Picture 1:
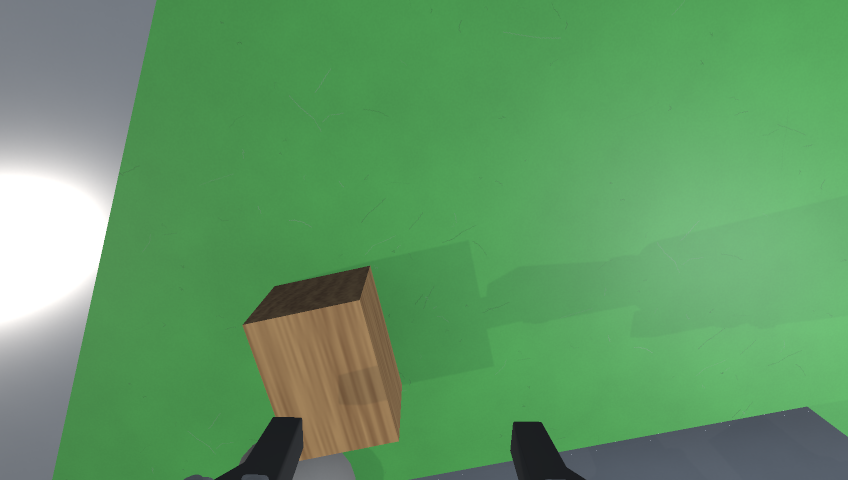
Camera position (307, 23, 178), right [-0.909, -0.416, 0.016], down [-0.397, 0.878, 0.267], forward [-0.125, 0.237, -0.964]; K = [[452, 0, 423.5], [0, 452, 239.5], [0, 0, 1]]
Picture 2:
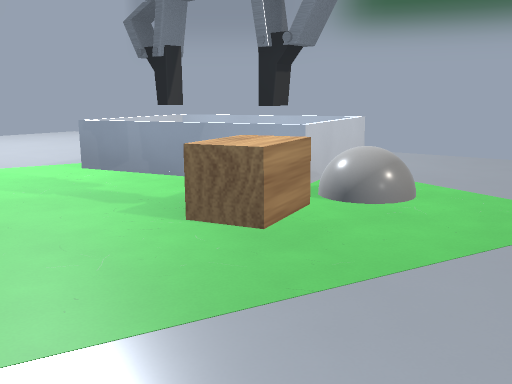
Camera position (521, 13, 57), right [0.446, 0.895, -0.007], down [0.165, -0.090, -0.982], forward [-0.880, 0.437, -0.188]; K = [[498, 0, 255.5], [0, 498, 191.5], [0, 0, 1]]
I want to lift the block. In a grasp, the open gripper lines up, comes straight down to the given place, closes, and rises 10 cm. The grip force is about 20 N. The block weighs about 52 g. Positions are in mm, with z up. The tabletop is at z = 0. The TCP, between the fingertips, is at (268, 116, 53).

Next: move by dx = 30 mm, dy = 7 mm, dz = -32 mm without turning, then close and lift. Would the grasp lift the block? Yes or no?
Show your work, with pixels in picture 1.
Open fingertips: (244, 364) and (419, 368)
Their height above the table: 20 mm
Way in: clear.
The fingers overlap it by 16 mm from their tips.
Width at the pads: 44 mm
Once gripped, the pads press on it about 15° from head-on.
Weight: about 52 g
Center of mass: (333, 359), 2 mm horizontally from the middle of where it's gripped
The pads can hold that.
Answer: Yes
